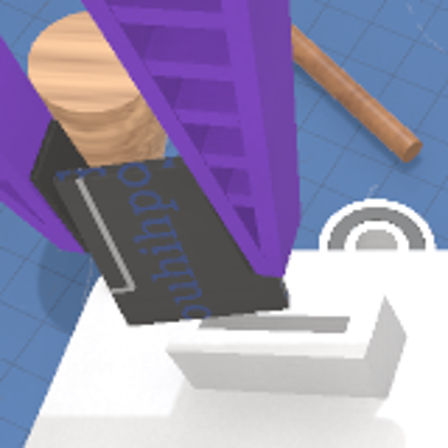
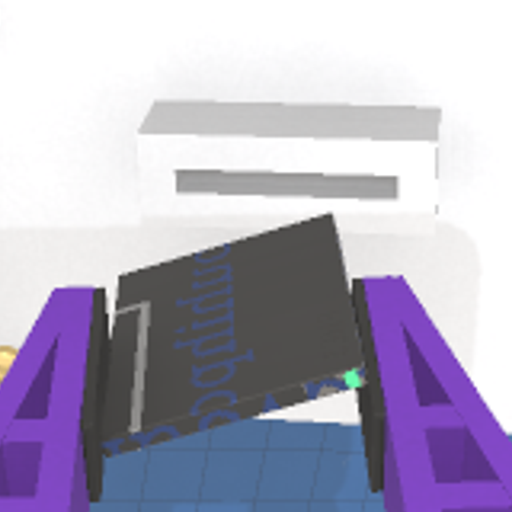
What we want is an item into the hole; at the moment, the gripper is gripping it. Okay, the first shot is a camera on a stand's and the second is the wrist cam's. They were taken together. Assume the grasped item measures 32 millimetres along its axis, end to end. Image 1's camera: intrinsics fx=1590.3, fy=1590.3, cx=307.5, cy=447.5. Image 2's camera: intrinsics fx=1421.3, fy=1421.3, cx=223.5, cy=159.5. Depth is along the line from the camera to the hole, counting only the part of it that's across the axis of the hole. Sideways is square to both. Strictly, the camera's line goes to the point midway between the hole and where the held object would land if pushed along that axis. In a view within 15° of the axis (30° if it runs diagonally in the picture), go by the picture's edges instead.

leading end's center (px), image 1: (209,313)
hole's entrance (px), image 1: (272,322)
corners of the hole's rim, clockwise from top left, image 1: (203,312), (351,316), (345,333), (197,328)
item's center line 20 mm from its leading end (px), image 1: (170,225)
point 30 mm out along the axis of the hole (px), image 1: (187,191)
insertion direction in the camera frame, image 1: [0.36, 0.52, 0.77]
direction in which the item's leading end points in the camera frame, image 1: [0.21, 0.52, 0.83]
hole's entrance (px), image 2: (285,184)
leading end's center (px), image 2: (227,251)
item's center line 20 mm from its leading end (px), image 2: (230,344)
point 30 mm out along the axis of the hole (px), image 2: (248,317)
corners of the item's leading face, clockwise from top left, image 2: (119,274), (331,211), (337,228), (125,290)
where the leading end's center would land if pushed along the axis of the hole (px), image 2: (238,218)
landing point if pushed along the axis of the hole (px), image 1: (232,346)

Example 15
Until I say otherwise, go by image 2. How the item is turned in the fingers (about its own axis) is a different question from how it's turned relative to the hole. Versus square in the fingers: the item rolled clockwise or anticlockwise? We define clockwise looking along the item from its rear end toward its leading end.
anticlockwise

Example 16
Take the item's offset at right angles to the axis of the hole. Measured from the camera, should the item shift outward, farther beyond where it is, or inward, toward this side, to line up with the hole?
Inward

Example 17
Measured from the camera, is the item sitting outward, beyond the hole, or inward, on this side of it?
Outward

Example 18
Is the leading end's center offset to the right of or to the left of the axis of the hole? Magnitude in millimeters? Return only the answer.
3.9 mm left

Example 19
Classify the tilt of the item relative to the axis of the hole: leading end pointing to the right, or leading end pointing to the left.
left

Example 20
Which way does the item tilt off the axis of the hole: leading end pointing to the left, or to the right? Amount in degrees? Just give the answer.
9° left

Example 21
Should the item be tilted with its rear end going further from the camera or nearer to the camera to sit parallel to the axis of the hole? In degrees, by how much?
4° further

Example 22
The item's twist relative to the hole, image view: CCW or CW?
CCW

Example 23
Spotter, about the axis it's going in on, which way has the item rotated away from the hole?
Counterclockwise

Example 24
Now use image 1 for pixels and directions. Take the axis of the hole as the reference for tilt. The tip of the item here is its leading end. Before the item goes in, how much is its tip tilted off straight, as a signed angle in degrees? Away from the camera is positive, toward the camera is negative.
+6°

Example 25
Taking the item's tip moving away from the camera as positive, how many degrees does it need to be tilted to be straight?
-6°
